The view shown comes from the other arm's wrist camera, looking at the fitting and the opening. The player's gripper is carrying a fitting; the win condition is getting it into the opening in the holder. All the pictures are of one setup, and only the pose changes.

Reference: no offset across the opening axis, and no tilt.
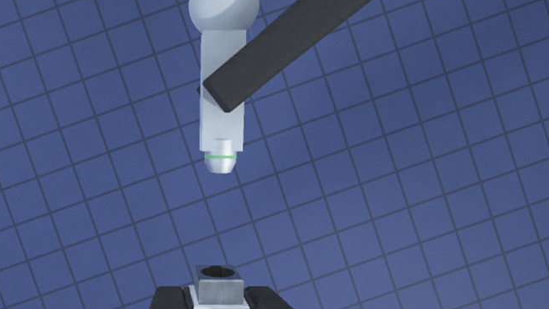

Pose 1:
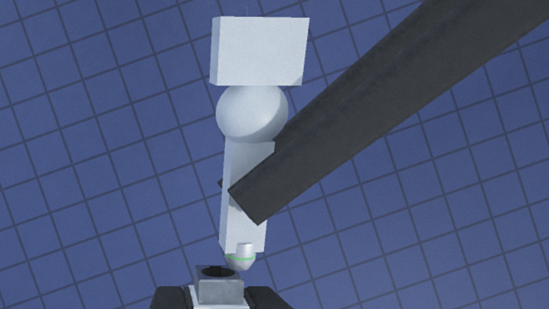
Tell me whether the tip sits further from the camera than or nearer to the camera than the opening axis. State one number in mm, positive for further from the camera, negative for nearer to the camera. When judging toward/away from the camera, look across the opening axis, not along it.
1.2
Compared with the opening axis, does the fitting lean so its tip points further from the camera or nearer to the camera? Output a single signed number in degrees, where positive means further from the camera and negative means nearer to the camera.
11

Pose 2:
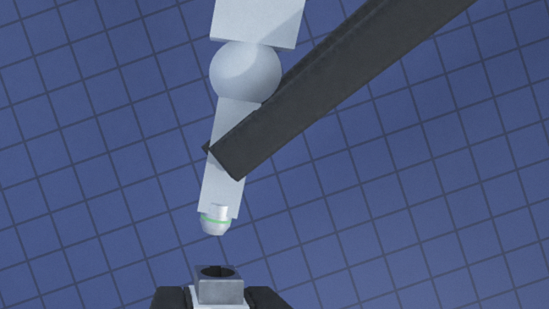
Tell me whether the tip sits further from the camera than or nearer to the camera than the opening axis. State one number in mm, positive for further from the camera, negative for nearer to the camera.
-0.3
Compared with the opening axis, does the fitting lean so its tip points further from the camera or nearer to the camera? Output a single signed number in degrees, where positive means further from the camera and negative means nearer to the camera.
5

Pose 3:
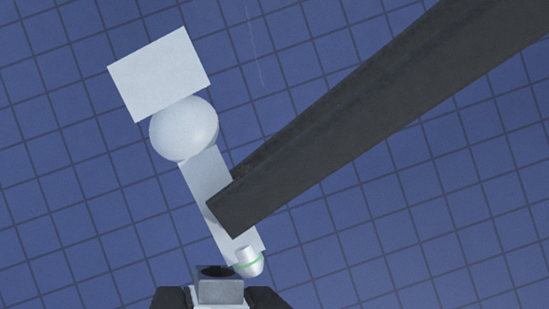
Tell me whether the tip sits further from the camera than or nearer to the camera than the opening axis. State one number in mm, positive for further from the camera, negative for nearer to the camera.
-3.6
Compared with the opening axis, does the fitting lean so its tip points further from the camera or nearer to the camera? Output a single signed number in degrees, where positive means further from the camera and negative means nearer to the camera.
7

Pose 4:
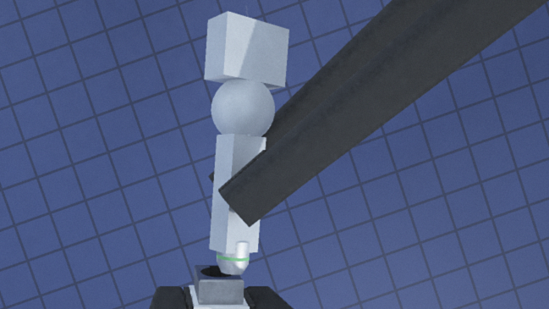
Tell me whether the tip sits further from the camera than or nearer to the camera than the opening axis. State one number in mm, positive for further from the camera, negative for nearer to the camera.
-6.5
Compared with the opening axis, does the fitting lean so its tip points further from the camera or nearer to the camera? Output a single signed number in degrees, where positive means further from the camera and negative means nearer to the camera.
-6

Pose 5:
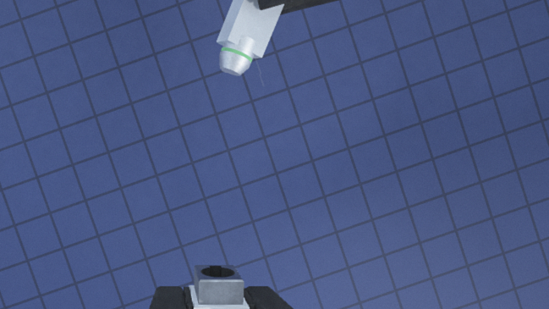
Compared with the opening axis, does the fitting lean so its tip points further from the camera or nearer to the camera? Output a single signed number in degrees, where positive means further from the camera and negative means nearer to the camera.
-4

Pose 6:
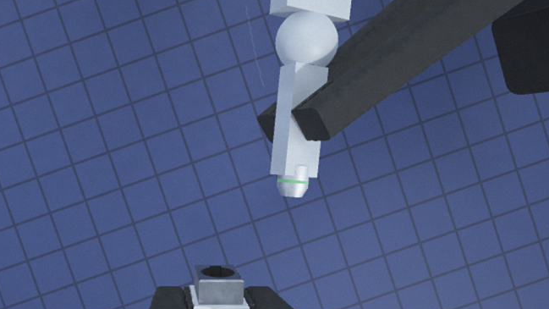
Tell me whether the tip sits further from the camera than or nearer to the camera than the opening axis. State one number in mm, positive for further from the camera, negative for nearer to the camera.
9.6
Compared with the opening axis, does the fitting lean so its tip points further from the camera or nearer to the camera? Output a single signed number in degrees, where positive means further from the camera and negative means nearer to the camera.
-5

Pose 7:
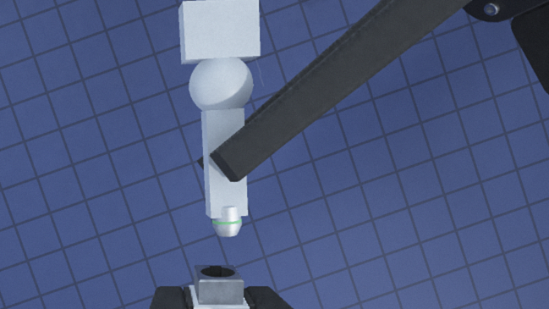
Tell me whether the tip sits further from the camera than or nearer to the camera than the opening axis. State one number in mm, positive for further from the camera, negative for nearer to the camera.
8.5
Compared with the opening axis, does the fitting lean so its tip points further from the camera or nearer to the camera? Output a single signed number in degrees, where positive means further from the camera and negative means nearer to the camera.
1
